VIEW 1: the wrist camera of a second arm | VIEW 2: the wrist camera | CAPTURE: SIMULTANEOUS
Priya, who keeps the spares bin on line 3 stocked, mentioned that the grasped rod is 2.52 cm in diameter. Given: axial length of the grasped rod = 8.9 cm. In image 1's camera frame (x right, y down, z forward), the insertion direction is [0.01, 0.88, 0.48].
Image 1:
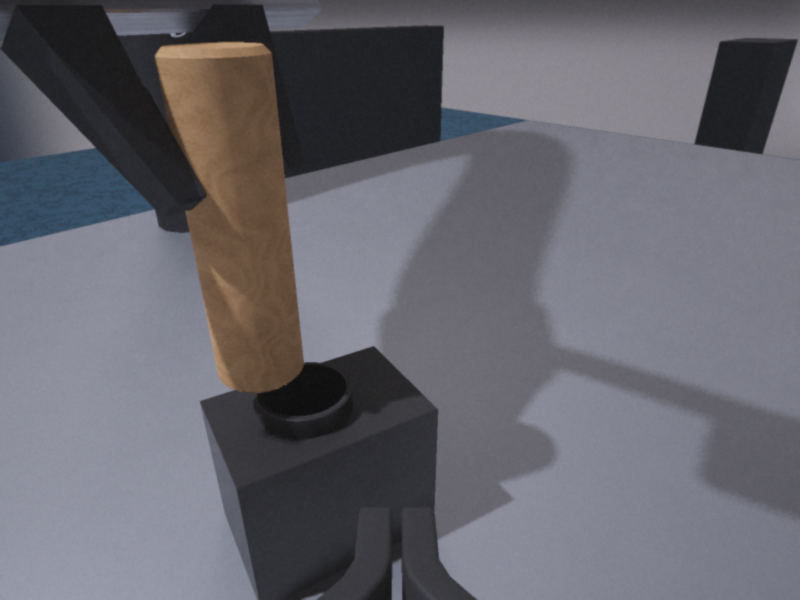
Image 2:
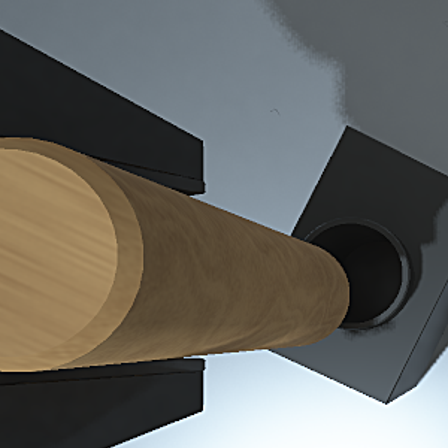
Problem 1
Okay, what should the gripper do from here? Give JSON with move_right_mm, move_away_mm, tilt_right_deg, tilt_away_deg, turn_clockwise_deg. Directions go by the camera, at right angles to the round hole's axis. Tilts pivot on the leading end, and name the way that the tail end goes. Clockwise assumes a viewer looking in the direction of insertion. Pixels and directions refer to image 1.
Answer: {"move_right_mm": 11.6, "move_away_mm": -4.5, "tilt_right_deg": 0, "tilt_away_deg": 0, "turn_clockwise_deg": 0}
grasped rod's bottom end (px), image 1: [262, 370]
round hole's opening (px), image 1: [304, 388]
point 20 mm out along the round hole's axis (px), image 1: [298, 332]
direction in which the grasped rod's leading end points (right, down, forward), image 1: [0.01, 0.88, 0.48]
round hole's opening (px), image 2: [351, 273]
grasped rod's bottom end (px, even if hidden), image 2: [298, 294]
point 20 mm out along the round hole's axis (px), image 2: [328, 266]
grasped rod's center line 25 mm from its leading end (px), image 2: [256, 288]
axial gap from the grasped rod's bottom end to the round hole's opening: 6 mm
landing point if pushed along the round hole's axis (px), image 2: [306, 295]
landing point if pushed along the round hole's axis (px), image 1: [264, 385]
